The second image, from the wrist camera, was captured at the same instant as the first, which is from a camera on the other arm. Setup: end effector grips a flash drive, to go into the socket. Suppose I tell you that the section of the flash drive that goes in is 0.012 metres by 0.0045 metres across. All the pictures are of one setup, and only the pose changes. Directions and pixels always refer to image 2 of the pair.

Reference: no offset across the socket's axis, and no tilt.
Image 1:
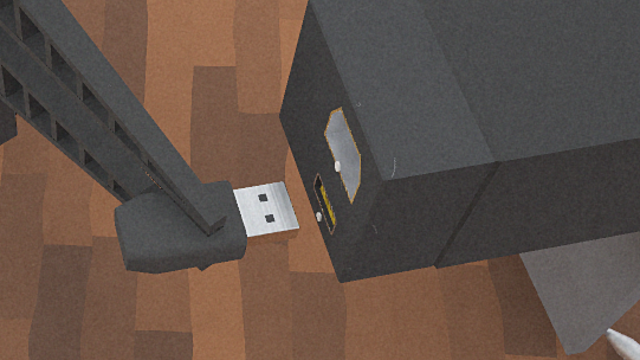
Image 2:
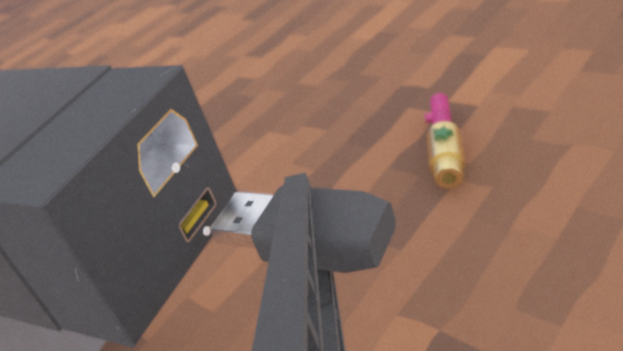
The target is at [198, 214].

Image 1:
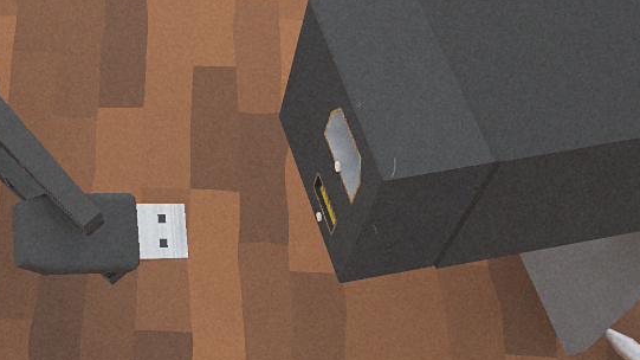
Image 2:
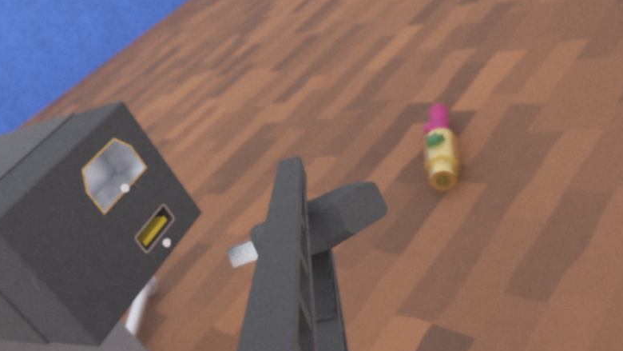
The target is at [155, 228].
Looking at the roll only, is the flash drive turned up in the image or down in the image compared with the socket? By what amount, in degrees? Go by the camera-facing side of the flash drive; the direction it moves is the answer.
24° up
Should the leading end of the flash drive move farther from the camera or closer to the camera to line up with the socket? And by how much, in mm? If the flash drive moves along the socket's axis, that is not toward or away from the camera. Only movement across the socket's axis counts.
2 mm closer
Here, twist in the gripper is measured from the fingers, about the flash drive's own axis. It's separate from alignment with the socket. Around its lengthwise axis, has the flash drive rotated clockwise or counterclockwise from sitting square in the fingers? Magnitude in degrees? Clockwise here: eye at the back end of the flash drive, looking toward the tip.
23° clockwise
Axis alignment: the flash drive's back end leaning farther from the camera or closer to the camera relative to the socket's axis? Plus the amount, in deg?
11° closer
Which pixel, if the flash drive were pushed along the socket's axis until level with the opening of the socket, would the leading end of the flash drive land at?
[162, 253]

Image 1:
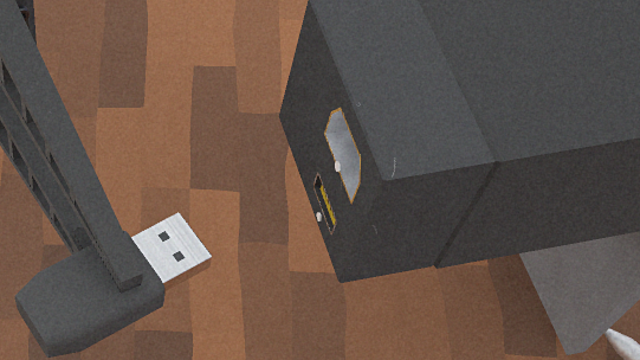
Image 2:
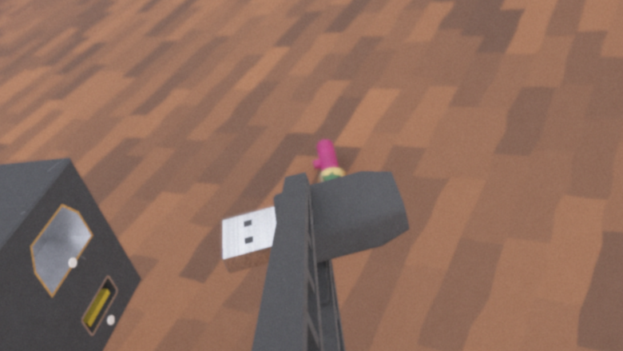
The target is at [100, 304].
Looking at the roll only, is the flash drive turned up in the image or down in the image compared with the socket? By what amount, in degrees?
0°
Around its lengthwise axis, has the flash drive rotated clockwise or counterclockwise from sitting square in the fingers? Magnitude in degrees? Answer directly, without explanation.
0°
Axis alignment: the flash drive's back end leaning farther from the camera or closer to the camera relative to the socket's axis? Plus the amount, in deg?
14° farther
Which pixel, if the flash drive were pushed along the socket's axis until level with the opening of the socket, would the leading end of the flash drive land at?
[99, 250]
